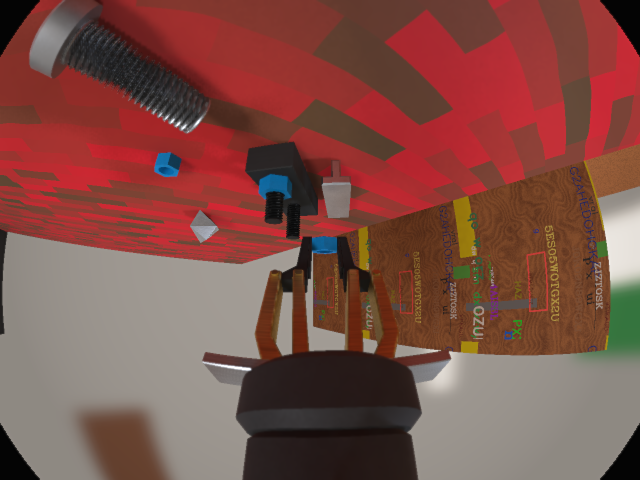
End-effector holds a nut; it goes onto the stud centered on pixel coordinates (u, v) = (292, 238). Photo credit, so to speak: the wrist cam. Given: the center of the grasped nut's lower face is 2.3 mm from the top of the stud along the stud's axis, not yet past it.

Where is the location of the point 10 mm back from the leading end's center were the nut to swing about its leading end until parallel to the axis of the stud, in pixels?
(324, 251)

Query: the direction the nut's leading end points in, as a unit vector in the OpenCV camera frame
[0.00, -0.98, 0.21]

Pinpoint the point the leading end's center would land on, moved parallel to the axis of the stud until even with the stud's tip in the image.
(324, 236)

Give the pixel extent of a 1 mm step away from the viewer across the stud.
0.3

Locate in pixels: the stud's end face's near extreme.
(292, 236)

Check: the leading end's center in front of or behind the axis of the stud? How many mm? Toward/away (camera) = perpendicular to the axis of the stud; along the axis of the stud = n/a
Hard to tell from this view: somewhere between 19 mm in front and 3 mm in front. A closer look or another angle would help.

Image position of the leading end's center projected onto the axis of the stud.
(292, 240)

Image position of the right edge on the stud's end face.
(299, 238)

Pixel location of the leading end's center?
(324, 239)
